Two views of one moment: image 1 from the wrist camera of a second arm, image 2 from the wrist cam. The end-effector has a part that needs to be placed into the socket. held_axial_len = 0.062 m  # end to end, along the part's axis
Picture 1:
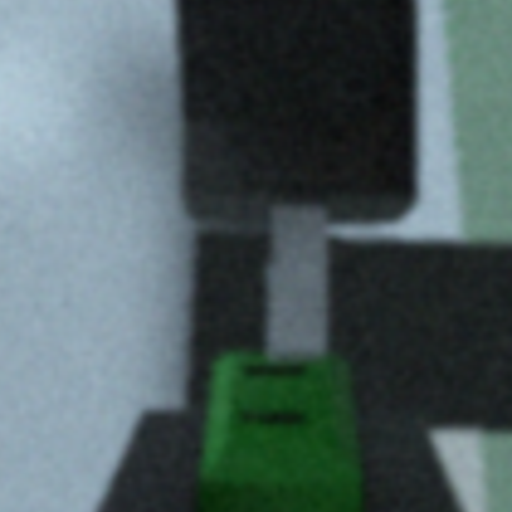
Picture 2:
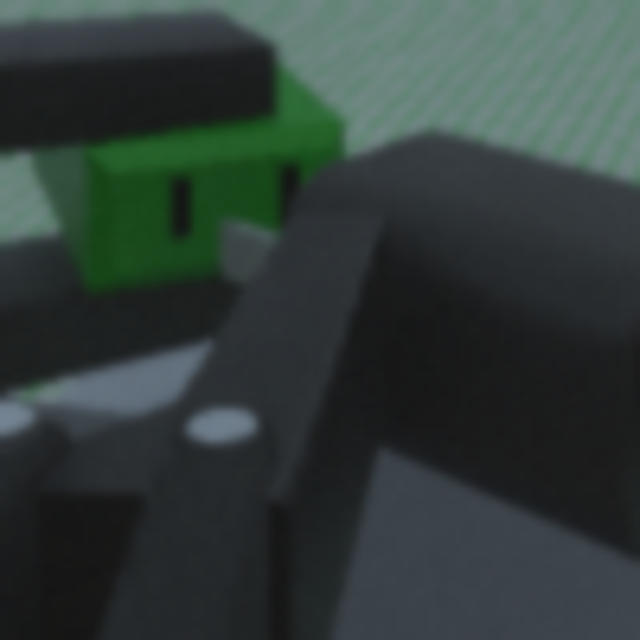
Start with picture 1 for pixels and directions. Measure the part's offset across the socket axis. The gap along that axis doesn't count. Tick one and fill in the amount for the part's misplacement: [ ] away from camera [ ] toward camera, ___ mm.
Away from camera, 2.9 mm
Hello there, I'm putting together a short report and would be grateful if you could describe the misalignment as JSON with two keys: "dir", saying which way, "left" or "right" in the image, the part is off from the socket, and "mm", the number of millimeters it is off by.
{"dir": "right", "mm": 3.0}
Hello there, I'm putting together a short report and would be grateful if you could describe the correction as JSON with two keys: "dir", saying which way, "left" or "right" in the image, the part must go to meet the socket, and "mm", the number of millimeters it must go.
{"dir": "left", "mm": 3.0}
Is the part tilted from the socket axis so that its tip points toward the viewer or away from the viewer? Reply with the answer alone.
toward
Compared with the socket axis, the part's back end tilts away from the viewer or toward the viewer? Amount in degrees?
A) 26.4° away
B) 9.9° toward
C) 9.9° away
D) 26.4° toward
A
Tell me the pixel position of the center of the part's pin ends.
(297, 358)
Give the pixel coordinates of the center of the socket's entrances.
(272, 393)
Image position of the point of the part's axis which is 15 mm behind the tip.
(298, 234)
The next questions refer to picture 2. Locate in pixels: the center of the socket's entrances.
(235, 201)
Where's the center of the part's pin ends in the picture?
(267, 231)
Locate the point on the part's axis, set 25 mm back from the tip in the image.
(425, 286)
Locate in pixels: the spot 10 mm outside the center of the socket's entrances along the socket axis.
(257, 229)
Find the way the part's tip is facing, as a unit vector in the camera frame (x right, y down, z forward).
[-0.76, -0.12, 0.64]
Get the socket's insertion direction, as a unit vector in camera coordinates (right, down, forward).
[-0.39, -0.17, 0.91]
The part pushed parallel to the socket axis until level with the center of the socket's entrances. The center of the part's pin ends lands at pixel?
(260, 222)
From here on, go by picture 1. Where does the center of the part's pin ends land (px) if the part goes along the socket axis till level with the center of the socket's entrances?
(297, 382)
